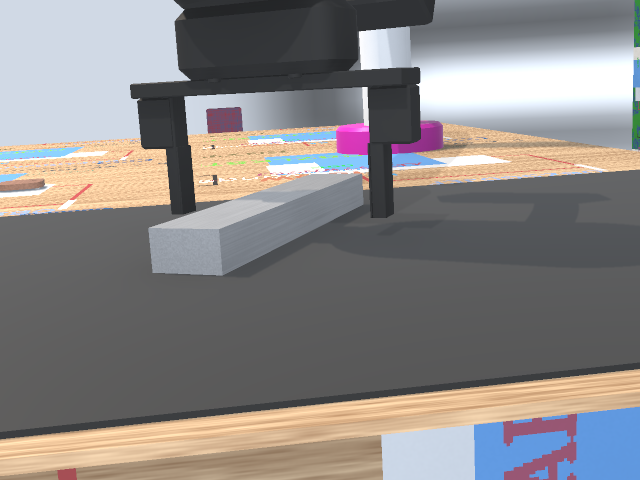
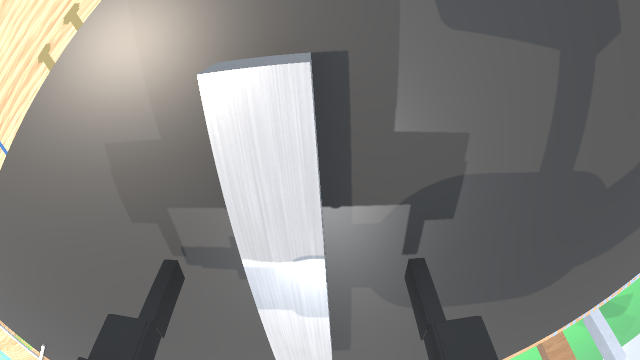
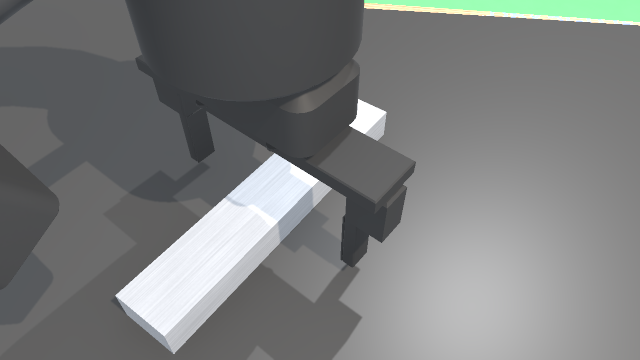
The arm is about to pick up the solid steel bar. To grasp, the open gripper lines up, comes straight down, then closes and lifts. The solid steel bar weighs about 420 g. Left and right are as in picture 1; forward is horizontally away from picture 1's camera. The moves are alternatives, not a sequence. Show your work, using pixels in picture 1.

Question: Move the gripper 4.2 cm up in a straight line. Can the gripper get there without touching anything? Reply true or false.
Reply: Path of the gripper's tip: [277, 214] to [270, 106]
Height above the table: 0.7 cm to 4.9 cm
Nothing is in the way.
Answer: true

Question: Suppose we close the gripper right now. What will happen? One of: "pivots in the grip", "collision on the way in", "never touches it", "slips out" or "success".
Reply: Open fingertips: [189, 212] and [375, 215]
Their height above the table: 0.7 cm
Way in: clear.
The fingers overlap it by 0.7 cm from their tips.
Width at the pads: 2.5 cm
Once gripped, the pads press on it head-on.
Weight: about 420 g
Center of mass: [276, 214], 0.0 cm horizontally from the middle of where it's gripped
The pads can hold that.
Answer: success

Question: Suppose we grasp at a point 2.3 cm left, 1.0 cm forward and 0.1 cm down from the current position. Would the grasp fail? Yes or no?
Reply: Open fingertips: [139, 212] and [313, 216]
Their height above the table: 0.7 cm
Way in: clear.
The fingers overlap it by 0.8 cm from their tips.
Width at the pads: 2.4 cm
Once gripped, the pads press on it head-on.
Weight: about 420 g
Center of mass: [276, 214], 0.0 cm horizontally from the middle of where it's gripped
The pads can hold that.
Answer: No

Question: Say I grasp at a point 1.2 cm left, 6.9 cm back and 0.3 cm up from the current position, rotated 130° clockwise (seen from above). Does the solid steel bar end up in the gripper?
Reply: Open fingertips: [94, 259] and [344, 224]
Their height above the table: 1.1 cm
Way in: clear.
The fingers overlap it by 0.4 cm from their tips.
They only catch its edge, so the first finger pushes it aside.
Answer: No.

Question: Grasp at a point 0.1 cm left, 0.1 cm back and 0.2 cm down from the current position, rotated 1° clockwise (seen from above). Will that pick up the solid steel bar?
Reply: Open fingertips: [188, 216] and [371, 220]
Their height above the table: 0.6 cm
Way in: clear.
The fingers overlap it by 0.9 cm from their tips.
Width at the pads: 2.5 cm
Once gripped, the pads press on it head-on.
Weight: about 420 g
Center of mass: [276, 214], 0.1 cm horizontally from the middle of where it's gripped
The pads can hold that.
Answer: Yes.

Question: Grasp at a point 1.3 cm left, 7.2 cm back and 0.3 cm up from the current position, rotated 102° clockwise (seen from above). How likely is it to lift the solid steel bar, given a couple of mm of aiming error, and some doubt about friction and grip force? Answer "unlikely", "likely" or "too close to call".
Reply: Open fingertips: [118, 274] and [301, 222]
Their height above the table: 1.0 cm
Way in: clear.
The fingers overlap it by 0.5 cm from their tips.
They only catch its edge, so the first finger pushes it aside.
Answer: unlikely
